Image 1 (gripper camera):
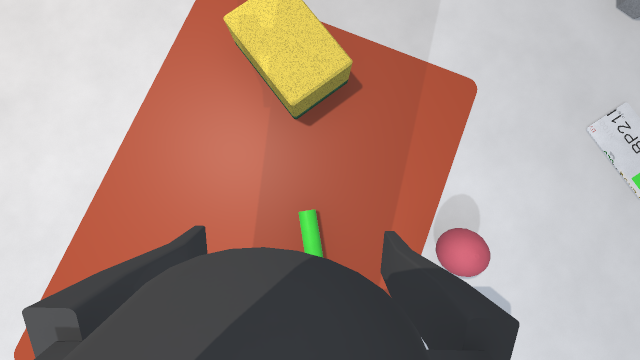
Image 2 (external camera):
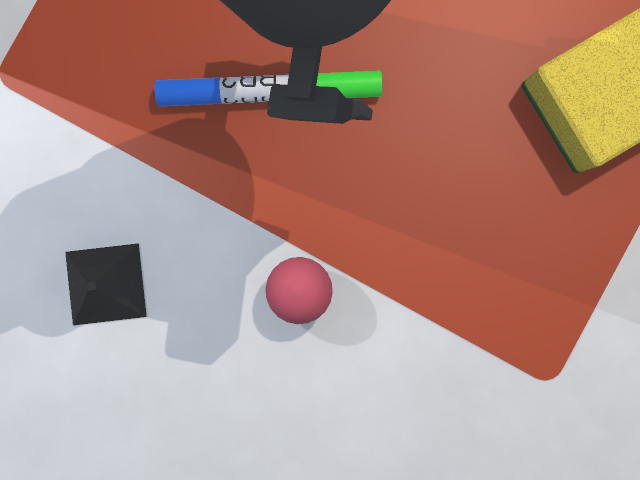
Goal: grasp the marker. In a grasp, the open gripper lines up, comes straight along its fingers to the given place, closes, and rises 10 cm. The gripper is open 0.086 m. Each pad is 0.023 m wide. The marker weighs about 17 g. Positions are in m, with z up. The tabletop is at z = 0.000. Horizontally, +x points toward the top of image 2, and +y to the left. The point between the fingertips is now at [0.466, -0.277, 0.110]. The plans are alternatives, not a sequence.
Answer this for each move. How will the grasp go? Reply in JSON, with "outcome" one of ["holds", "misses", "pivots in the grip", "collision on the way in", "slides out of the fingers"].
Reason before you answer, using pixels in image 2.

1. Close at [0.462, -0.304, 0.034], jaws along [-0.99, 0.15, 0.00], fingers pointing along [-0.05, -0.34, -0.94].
Open fingertips: [390, 144] and [411, 0]
Their height above the table: 0.034 m
Way in: clear.
Between the pads: nothing. They close 0.042 m to the side of it.
Answer: {"outcome": "misses"}

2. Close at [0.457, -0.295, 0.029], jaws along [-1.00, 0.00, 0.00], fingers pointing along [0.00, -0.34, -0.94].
Open fingertips: [383, 155] and [383, 12]
Their height above the table: 0.029 m
Way in: clear.
Between the pads: nothing. They close 0.010 m short of it.
Answer: {"outcome": "misses"}

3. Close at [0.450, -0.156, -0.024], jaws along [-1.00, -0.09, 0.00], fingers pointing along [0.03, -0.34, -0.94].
Open fingertips: [165, 51] and [176, 177]
Their height above the table: -0.024 m
Way in: a finger hits the table at [137, 177].
Answer: {"outcome": "collision on the way in"}

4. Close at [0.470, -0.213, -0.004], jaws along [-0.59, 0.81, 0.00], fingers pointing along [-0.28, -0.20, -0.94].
Open fingertips: [197, 115] and [305, 37]
Their height above the table: -0.004 m
Way in: a finger hits the marker at [167, 88].
Answer: {"outcome": "collision on the way in"}
